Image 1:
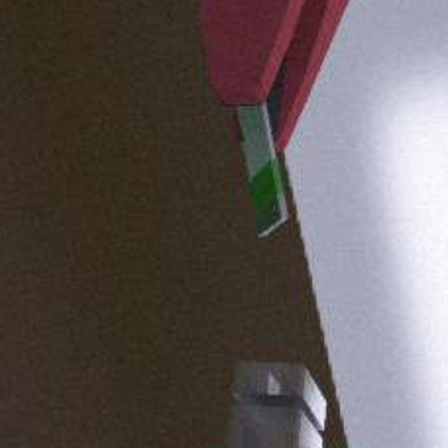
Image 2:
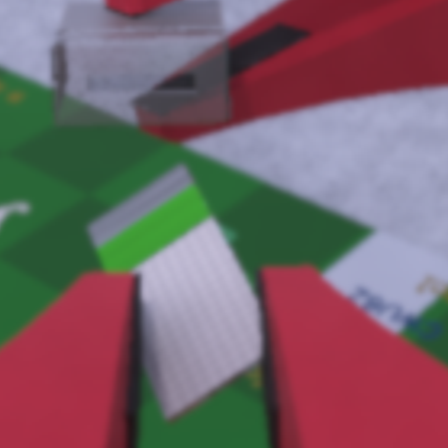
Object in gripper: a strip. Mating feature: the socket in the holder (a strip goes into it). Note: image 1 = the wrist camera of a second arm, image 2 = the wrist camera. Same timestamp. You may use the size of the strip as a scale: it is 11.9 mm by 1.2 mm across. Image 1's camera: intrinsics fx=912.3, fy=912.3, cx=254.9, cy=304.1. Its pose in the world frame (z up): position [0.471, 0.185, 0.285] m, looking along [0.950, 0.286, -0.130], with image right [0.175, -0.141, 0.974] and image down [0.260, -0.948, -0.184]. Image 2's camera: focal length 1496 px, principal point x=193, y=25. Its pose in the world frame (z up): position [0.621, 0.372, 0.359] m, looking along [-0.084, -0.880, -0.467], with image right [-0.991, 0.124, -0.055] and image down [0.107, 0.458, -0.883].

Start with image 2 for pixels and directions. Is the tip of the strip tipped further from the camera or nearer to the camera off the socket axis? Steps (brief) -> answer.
Tip at x=137, y=198
30 mm back along its center line: x=224, y=383
If it were straight, that would be at x=128, y=324
The difference has a component of 62.2 px further from the camera
At about 10.62 px/mm, that's 62.2 / 10.62 = 5.9 mm
Its rear end leans asin(5.9 / 30) = 11° that way, so its tip points nearer to the camera
Final answer: Nearer
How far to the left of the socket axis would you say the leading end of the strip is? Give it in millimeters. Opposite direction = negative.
-0.7
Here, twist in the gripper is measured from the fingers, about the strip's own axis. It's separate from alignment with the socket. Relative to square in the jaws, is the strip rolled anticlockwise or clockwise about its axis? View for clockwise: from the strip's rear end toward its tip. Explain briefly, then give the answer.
Across its tip, its midline runs from x=90, y=230 to x=185, y=166
Square in the fingers, that would run from x=82, y=209 to x=192, y=188
So it's rolled about 29° anticlockwise
Final answer: Anticlockwise
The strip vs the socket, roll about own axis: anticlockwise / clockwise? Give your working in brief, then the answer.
Across its tip, its midline runs from x=90, y=230 to x=185, y=166
Matched to the socket, that would run from x=82, y=207 to x=192, y=189
So it's rolled about 31° anticlockwise
Final answer: Anticlockwise
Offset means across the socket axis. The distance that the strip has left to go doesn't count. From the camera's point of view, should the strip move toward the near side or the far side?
Toward the near side.
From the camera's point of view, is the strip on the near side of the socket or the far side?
The far side.
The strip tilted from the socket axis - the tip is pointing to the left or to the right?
Left
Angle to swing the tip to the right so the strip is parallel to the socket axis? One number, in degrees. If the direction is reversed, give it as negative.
17
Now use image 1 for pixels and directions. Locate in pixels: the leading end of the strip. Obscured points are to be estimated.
x=273, y=227
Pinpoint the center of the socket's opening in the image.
x=283, y=381
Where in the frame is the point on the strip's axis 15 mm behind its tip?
x=257, y=143
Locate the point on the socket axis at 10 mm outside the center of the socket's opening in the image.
x=289, y=322
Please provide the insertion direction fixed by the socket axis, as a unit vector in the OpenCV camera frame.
[-0.11, 0.93, -0.34]
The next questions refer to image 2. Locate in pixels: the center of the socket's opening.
x=140, y=84
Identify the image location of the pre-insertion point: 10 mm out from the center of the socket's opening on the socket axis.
x=138, y=108
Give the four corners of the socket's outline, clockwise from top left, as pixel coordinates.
x=88, y=78, x=193, y=74, x=193, y=90, x=88, y=93
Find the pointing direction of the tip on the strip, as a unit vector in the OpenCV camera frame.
[-0.28, -0.44, 0.85]
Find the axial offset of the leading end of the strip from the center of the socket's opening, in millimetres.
27.0
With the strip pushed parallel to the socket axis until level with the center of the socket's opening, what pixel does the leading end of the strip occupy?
x=143, y=120
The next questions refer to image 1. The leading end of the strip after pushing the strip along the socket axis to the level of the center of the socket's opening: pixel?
x=255, y=380
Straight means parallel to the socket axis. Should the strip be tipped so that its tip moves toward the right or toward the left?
Its tip should move toward the left.
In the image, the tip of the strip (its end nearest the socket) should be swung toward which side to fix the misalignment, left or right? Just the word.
left
